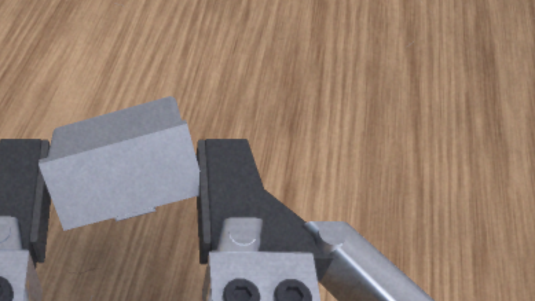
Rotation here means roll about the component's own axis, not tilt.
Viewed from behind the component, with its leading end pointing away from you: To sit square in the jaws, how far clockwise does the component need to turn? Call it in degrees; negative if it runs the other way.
+15
